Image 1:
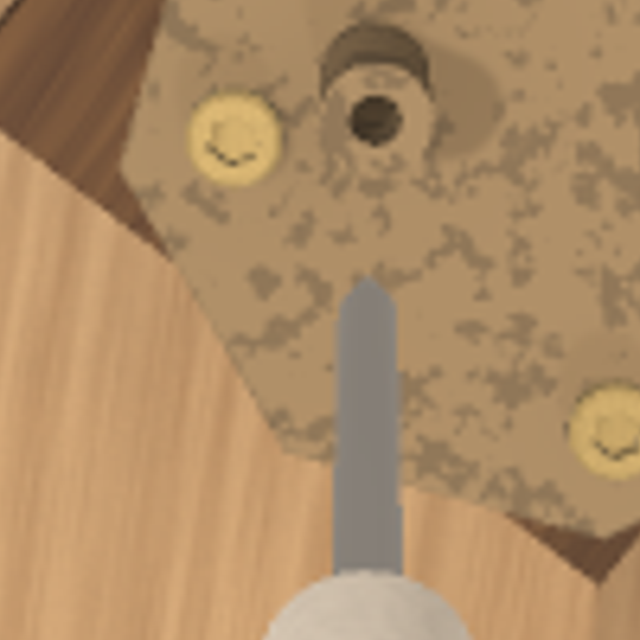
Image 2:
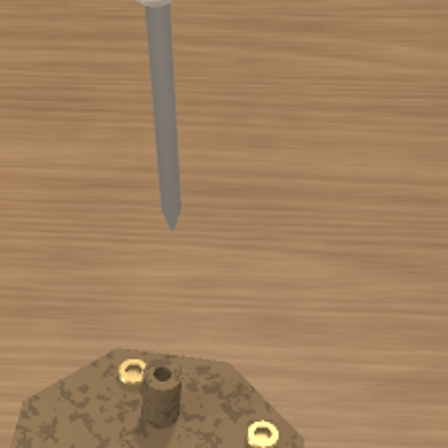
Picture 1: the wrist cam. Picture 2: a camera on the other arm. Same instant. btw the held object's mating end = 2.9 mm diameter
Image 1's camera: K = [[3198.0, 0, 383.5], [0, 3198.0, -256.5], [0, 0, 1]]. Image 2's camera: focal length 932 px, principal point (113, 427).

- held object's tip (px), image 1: (367, 280)
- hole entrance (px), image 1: (375, 120)
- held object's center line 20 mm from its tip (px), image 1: (367, 453)
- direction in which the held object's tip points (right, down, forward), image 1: [-0.01, -0.22, 0.98]
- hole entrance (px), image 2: (162, 374)
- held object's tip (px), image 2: (172, 230)
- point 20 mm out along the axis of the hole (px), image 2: (167, 298)
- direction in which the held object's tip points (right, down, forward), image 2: [0.10, 0.54, 0.83]
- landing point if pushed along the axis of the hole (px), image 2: (163, 371)
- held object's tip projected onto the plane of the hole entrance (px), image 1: (366, 116)
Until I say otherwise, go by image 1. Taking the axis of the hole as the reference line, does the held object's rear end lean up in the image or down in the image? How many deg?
down, 5 deg
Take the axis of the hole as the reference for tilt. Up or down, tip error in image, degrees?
Up 5°
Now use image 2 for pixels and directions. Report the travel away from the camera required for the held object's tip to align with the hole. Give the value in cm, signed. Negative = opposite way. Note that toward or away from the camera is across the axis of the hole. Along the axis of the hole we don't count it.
-0.1
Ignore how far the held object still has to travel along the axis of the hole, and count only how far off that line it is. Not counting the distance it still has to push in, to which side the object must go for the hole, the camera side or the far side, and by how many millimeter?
To the camera side, 1 mm.
